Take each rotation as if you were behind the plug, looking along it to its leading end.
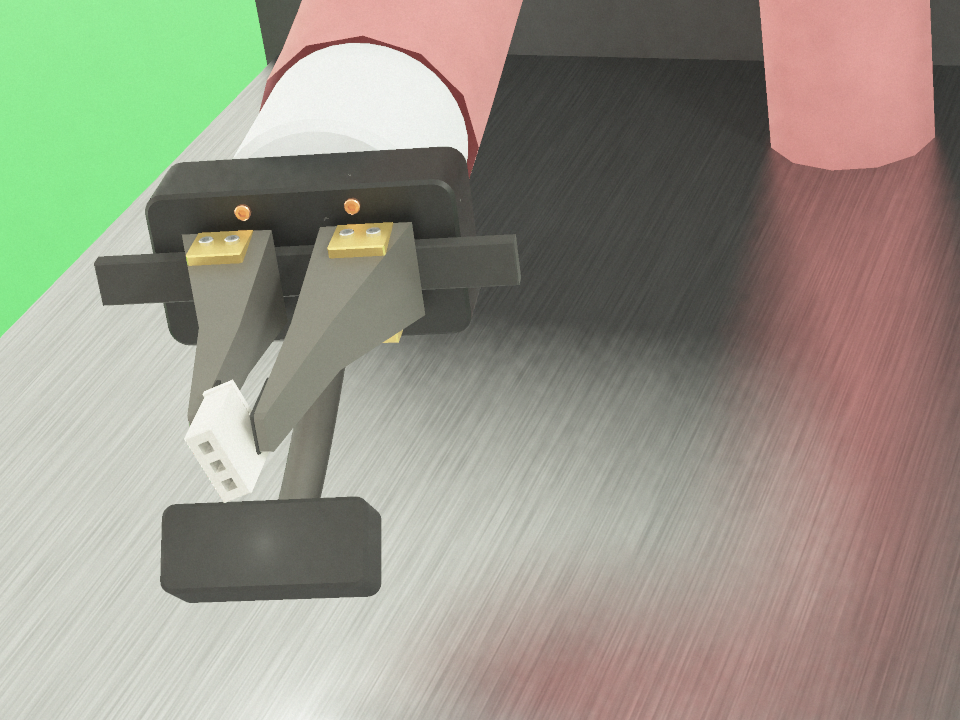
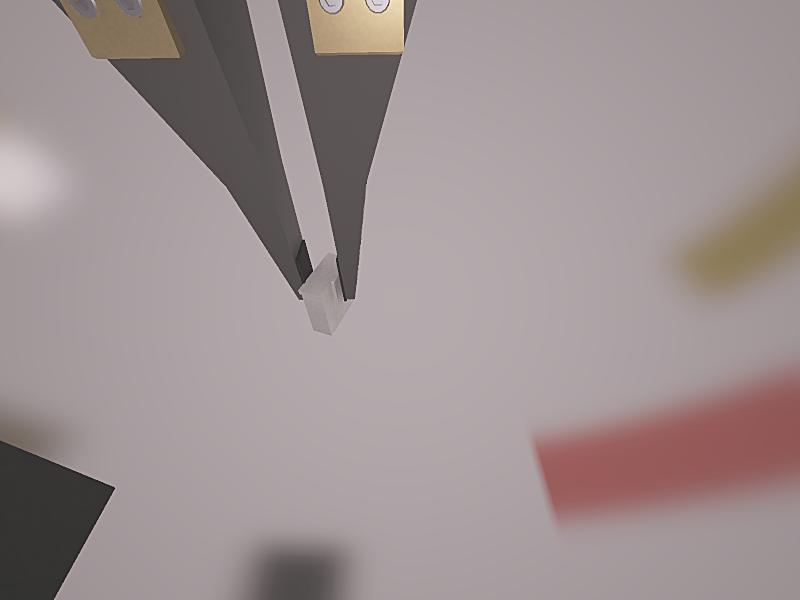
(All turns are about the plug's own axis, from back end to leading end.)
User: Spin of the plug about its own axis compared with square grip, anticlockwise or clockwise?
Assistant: clockwise
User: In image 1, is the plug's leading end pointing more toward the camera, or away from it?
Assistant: toward
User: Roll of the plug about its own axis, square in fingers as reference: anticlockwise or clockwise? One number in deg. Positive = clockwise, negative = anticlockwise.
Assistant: 20.5
